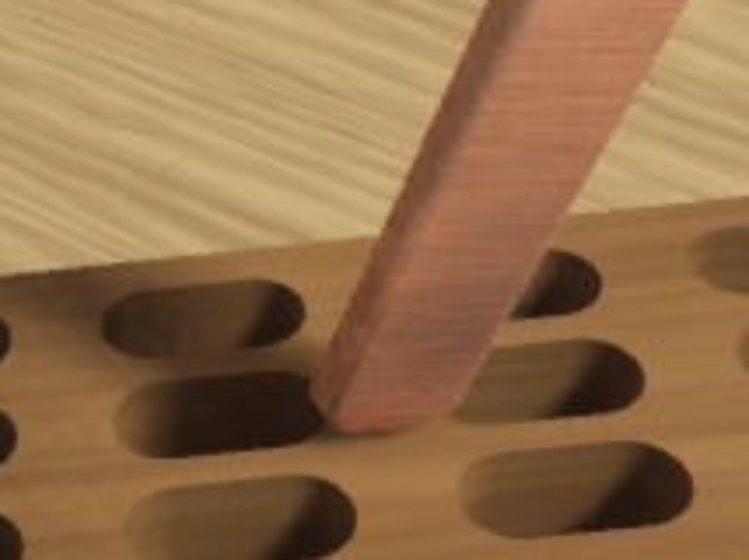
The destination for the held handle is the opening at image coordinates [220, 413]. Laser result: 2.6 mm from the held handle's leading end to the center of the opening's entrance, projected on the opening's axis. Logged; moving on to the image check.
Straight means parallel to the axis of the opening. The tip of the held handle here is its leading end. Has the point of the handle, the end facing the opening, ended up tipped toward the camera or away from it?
Away from it
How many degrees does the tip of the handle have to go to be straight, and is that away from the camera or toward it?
4°, toward the camera
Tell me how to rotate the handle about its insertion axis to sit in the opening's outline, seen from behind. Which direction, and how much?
Clockwise, 9 degrees
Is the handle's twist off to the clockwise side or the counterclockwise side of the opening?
counterclockwise
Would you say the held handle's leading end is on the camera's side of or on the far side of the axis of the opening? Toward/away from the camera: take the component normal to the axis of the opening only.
Camera's side
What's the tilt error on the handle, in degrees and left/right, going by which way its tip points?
16° left
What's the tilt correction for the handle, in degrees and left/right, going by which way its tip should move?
16° right
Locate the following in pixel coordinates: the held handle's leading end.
(372, 419)
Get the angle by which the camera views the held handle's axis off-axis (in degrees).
46
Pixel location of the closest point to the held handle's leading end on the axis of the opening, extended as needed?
(219, 396)
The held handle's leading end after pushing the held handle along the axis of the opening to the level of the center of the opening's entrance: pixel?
(371, 436)
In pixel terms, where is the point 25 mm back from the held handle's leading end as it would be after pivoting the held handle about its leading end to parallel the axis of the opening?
(385, 226)
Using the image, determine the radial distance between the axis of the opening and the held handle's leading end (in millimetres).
16.5
